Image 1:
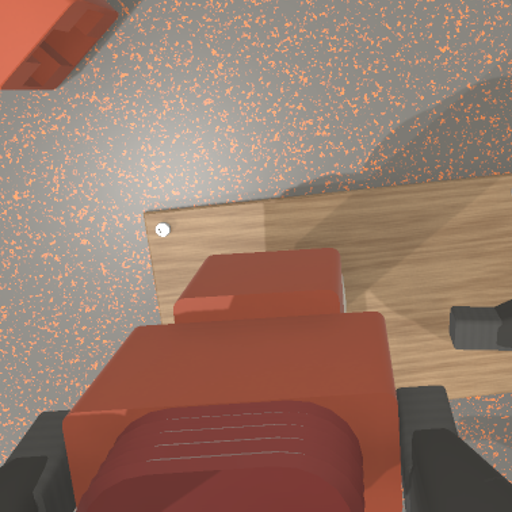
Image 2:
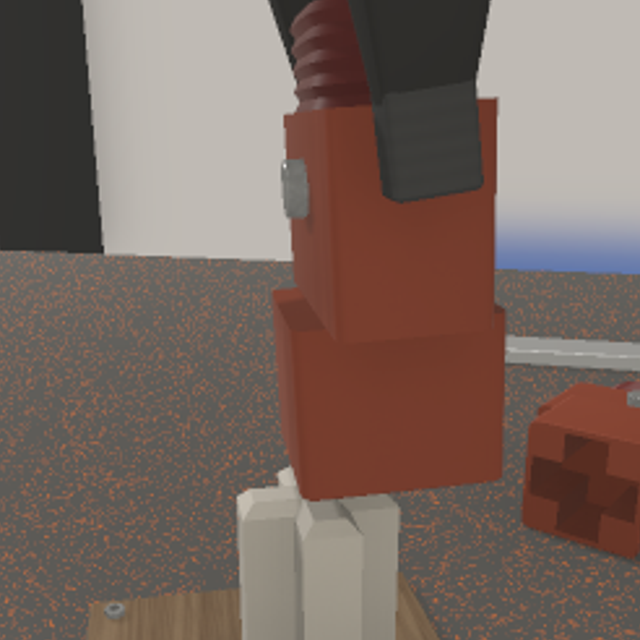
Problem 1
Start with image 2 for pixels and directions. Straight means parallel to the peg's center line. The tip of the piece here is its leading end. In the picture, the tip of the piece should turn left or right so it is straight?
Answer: left
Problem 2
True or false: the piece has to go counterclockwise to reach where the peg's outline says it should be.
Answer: True.
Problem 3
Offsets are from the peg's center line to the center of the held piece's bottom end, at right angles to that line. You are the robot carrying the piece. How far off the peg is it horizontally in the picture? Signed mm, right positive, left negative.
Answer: +10 mm
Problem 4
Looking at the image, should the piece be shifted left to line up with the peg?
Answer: Yes
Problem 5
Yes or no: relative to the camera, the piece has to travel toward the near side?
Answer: Yes
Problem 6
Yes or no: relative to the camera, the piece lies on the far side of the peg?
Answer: Yes
